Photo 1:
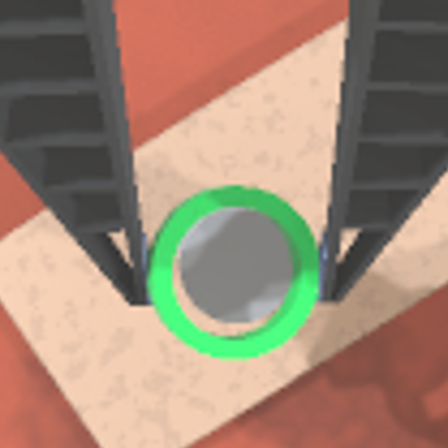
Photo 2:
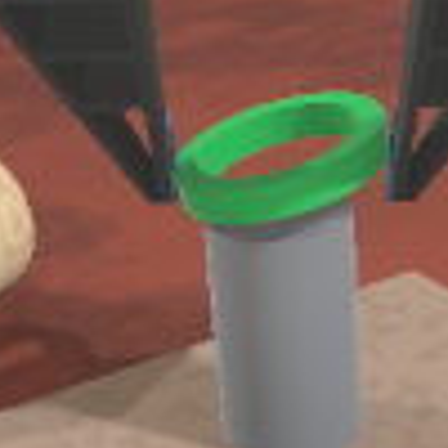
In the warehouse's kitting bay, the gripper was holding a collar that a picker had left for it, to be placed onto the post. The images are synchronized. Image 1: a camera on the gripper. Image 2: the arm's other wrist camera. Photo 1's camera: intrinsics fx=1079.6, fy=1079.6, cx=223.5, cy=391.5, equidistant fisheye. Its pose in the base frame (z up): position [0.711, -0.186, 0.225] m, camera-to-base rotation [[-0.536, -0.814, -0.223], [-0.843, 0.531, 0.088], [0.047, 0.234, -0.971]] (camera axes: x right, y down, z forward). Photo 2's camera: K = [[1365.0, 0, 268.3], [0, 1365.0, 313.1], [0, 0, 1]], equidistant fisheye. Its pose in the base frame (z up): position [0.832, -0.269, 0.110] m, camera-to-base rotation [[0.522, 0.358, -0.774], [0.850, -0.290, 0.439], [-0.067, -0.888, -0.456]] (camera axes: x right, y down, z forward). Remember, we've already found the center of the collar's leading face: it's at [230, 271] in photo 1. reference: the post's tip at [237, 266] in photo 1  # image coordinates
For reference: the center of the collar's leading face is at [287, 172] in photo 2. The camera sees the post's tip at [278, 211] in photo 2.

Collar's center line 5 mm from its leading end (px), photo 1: [238, 273]
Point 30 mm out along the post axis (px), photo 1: [249, 291]
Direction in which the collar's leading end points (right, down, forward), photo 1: [-0.25, -0.19, 0.95]
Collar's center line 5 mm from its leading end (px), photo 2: [277, 138]
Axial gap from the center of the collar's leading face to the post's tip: 5.5 mm
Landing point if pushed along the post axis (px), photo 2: [290, 210]
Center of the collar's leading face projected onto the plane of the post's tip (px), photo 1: [228, 267]
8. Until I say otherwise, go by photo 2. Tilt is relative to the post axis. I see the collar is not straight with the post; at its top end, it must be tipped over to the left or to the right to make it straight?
It must be tipped to the right.
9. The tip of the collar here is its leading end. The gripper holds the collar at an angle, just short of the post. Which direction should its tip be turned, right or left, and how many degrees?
Left, 12 degrees
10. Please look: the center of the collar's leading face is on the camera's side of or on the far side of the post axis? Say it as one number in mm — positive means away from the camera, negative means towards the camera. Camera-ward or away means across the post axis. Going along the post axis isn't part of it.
0.0
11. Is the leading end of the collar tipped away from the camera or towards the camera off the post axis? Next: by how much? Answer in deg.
2 deg away
